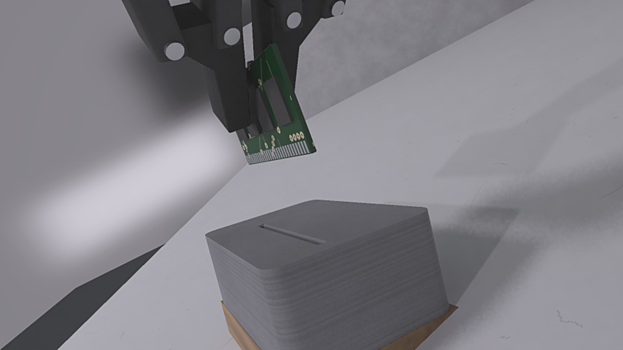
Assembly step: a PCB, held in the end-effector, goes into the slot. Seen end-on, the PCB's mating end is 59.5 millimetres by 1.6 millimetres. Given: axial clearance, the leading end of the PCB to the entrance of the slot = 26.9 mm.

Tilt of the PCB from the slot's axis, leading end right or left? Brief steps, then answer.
Leading end at (276, 159)
10 mm back along its center line: (265, 131)
If it were straight, that would be at (269, 130)
The difference has a component of 3.7 px left
At about 2.98 px/mm, that's 3.7 / 2.98 = 1.2 mm
Its rear end leans asin(1.2 / 10) = 7° that way, so its leading end points right
So: Right
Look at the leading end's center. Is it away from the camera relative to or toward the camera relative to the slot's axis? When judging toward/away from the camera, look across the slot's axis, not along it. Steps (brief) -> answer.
Leading end at (276, 159), slot at (285, 232)
Gap along the axis ≈ 26.9 mm
Pushed straight in, it lands at (295, 235)
Its miss has a component of 5.6 px toward the camera
Scale that way ≈ 0.6 px/mm
Offset = 5.6 / 0.6 = 9.3 mm
So: Toward
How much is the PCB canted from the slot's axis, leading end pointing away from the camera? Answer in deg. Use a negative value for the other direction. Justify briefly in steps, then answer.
If it were straight, the PCB would be seen about 89° from end-on
It's seen about 86° from end-on
Its rear end leans 89 - 86 = 3° toward the camera, so its leading end points away from the camera
So: 3
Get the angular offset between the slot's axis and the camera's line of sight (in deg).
78
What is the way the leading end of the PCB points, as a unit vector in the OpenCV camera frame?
[0.35, 0.93, 0.14]
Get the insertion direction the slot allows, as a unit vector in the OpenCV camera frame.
[0.24, 0.97, 0.08]
